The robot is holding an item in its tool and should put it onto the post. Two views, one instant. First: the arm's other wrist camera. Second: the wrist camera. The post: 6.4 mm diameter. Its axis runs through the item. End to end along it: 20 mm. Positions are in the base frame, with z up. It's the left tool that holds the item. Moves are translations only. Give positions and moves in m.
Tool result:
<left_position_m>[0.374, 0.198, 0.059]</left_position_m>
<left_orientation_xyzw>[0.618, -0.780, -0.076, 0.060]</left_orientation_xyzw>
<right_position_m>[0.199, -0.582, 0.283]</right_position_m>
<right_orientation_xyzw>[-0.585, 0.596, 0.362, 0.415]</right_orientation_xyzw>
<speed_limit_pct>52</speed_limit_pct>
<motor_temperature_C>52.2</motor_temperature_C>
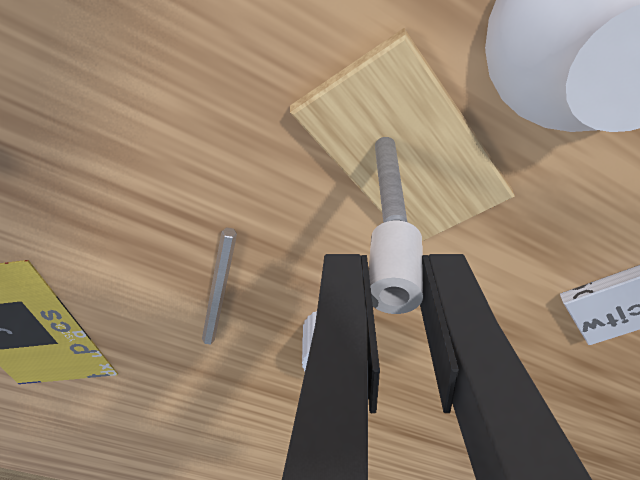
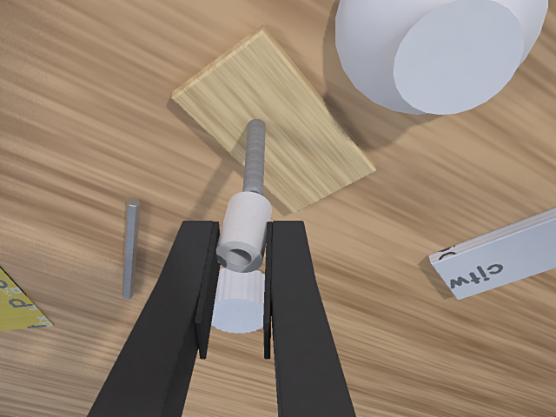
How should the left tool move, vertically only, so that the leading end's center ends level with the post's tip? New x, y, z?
[0.374, 0.198, 0.053]

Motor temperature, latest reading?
52.2 C
